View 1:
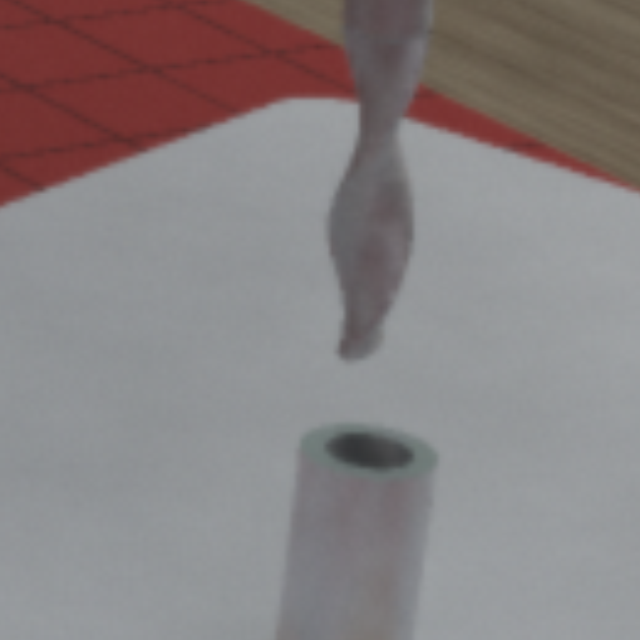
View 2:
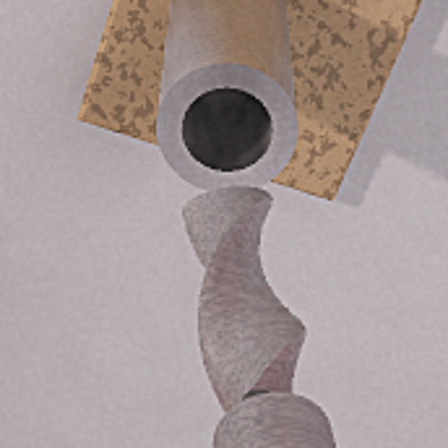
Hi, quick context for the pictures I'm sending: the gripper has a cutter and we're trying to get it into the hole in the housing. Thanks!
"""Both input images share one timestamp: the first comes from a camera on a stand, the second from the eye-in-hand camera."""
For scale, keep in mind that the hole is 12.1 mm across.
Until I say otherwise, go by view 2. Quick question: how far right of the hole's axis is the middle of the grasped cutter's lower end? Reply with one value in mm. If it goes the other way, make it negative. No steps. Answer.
0.1
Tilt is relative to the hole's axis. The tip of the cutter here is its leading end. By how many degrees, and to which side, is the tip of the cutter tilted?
5.5° to the left
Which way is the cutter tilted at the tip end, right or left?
Left
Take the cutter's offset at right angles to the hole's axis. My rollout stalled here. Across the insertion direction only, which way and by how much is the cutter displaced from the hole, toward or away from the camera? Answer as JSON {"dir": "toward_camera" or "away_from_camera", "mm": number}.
{"dir": "away_from_camera", "mm": 3.2}
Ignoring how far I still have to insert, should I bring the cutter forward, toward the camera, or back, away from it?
I should bring it forward.
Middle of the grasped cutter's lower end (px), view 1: [360, 343]
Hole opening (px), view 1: [369, 451]
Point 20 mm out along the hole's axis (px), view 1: [387, 313]
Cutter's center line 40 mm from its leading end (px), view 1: [383, 65]
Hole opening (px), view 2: [227, 130]
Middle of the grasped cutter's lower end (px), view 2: [227, 205]
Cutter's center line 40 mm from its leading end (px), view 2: [265, 400]
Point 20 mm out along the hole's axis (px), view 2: [226, 203]
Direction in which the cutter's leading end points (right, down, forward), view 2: [-0.13, -0.58, 0.80]
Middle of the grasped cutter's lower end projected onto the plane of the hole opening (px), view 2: [228, 152]
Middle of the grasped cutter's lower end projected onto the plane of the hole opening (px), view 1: [347, 445]
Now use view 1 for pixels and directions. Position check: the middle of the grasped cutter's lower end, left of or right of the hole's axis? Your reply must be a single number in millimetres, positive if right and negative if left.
-3.0
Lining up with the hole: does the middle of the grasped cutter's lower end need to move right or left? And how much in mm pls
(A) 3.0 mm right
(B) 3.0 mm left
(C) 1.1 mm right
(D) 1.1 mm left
A
